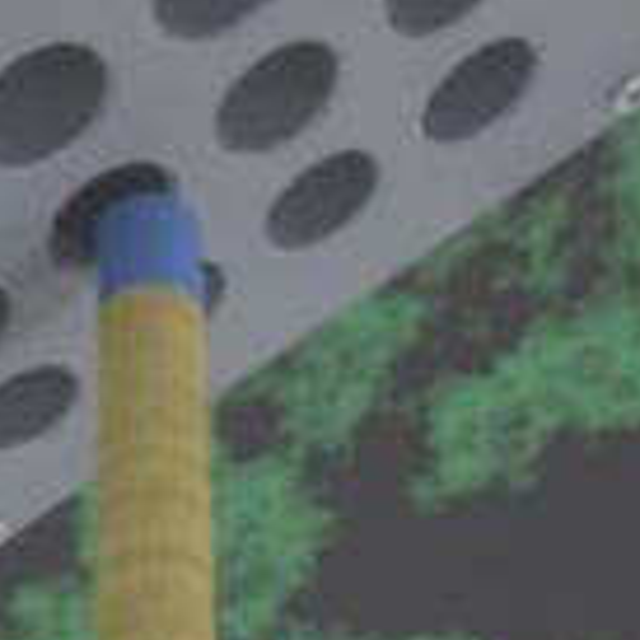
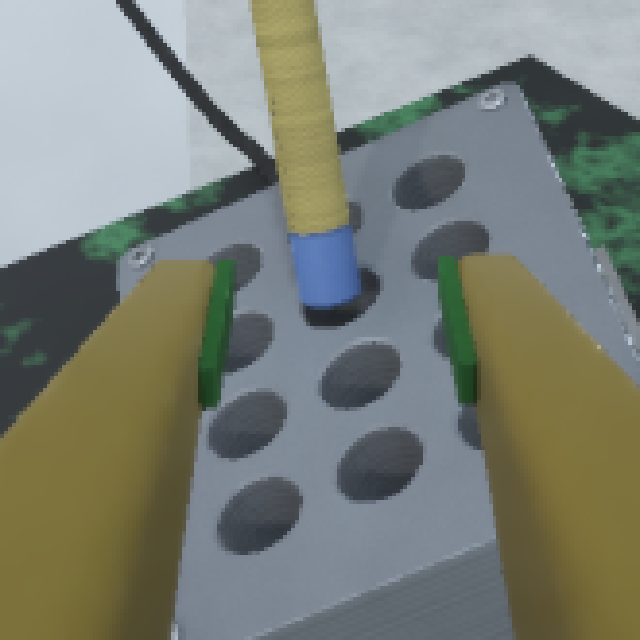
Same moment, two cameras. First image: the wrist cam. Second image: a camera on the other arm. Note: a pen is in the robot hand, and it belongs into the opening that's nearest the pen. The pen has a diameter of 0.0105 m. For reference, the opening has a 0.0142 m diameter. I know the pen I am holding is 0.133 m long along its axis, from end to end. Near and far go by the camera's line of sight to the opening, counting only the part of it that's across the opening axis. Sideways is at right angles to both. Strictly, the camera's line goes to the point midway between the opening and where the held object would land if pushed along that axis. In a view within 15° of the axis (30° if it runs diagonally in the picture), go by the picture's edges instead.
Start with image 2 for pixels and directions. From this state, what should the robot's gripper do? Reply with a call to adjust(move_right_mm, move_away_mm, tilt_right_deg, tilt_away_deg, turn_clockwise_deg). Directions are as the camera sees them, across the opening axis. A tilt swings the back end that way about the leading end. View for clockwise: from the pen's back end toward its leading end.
adjust(1.9, 2.5, -20, -20, 0)

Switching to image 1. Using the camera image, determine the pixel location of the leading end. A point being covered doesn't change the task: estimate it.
[149, 226]

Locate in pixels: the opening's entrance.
[112, 221]

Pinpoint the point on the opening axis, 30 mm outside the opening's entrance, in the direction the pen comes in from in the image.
[254, 444]

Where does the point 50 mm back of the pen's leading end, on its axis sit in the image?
[155, 629]

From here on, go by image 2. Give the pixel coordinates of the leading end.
[331, 299]

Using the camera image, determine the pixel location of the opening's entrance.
[341, 294]

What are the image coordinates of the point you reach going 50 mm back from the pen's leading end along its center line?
[283, 8]

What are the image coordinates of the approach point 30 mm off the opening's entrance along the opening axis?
[266, 168]

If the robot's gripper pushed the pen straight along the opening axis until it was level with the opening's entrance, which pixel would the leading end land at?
[336, 307]

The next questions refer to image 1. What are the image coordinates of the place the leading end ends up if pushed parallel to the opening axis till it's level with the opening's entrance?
[139, 211]

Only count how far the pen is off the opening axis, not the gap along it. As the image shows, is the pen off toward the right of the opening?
Yes

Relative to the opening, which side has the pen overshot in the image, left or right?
Right
